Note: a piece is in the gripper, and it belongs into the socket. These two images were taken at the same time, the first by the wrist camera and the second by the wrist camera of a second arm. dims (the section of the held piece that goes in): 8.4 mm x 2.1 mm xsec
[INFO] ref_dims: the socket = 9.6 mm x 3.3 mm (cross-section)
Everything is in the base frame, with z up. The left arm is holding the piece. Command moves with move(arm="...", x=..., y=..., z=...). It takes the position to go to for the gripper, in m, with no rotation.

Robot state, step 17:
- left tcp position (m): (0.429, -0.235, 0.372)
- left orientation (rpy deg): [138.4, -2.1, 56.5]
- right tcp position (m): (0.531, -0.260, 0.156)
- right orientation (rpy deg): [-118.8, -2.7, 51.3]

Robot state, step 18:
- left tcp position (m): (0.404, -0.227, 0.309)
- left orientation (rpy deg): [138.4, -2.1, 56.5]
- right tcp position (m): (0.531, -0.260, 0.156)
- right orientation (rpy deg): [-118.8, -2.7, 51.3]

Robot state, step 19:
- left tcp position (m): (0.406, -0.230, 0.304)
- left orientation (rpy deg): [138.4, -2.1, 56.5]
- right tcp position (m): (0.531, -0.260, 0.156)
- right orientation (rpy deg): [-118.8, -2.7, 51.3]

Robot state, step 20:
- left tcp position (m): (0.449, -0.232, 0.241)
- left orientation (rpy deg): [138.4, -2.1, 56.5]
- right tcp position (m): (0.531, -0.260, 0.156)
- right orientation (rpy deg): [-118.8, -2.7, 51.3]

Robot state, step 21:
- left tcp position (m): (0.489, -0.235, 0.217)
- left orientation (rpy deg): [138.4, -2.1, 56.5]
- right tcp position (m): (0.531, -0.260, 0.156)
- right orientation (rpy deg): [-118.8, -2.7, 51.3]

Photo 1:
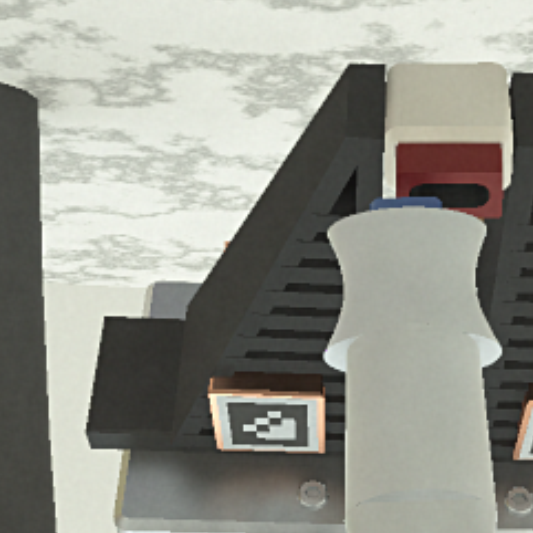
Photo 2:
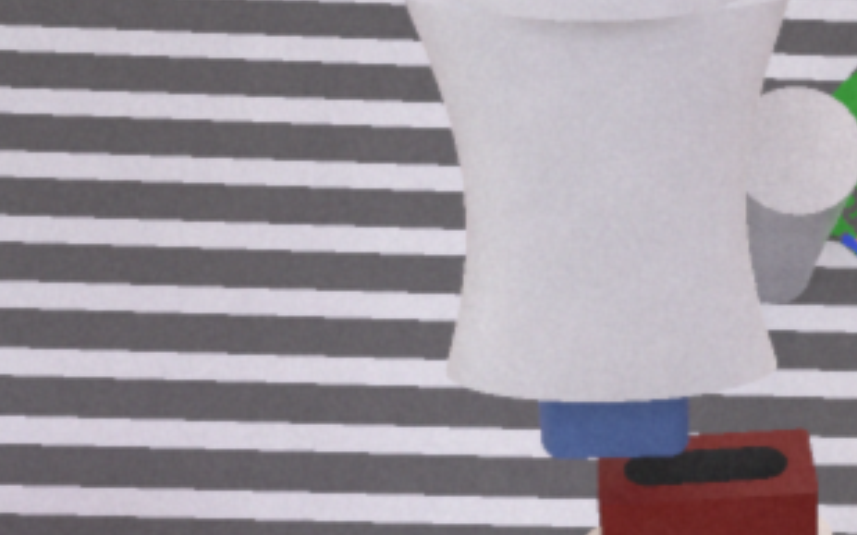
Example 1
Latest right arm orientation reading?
[-118.8, -2.7, 51.3]
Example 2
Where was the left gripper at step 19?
(0.406, -0.230, 0.304)
